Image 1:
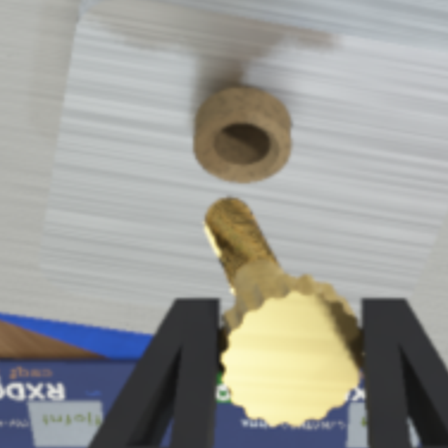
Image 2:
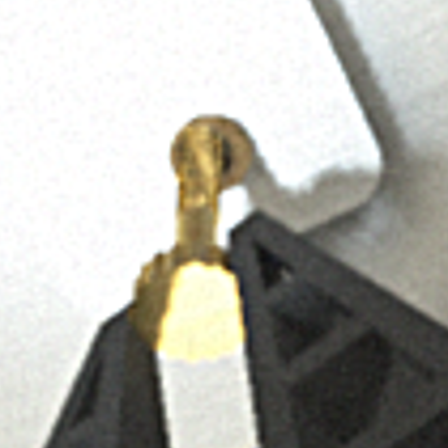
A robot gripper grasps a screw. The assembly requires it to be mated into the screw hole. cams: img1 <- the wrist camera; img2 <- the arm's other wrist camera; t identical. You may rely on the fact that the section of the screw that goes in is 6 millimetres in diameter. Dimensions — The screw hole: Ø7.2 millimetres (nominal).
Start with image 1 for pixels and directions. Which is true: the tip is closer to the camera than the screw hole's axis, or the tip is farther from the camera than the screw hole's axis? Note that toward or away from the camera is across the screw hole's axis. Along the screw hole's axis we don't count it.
farther
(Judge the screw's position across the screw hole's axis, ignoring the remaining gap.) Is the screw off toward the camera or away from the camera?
away from the camera
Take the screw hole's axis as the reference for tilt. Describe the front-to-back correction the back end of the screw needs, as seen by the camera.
Leaning away from the camera
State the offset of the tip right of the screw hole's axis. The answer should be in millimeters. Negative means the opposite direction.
-1
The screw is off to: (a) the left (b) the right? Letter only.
a
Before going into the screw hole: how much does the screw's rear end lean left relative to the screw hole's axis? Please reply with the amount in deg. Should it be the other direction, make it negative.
-11.6
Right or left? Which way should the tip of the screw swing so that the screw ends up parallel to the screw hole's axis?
right
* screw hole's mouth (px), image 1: [242, 150]
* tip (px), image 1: [227, 218]
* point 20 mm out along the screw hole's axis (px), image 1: [238, 270]
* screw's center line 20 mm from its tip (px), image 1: [261, 289]
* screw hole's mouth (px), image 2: [208, 156]
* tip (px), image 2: [199, 142]
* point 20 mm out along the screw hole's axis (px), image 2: [195, 176]
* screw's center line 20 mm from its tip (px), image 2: [196, 230]
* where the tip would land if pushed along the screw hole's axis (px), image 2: [205, 135]
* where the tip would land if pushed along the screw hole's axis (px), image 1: [230, 165]
